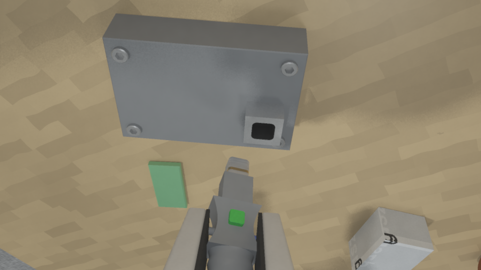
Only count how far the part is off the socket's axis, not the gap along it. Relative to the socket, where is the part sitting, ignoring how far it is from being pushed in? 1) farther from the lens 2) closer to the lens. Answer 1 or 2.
1
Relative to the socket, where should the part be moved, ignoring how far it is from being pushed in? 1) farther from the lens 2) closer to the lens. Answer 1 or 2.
2
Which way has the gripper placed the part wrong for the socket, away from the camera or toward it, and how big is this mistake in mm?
Away from the camera, 3 mm.
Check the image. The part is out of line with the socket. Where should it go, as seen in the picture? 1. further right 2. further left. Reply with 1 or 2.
1
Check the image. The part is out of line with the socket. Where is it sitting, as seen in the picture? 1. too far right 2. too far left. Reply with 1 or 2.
2
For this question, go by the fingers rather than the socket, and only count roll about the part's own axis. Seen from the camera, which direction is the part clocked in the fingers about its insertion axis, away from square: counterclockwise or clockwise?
clockwise
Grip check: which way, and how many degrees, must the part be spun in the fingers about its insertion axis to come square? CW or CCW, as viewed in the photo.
CCW 13°
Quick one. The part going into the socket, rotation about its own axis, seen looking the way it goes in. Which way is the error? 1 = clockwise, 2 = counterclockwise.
1
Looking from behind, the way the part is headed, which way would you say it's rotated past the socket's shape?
Clockwise.
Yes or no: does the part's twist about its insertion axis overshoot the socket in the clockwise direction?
Yes
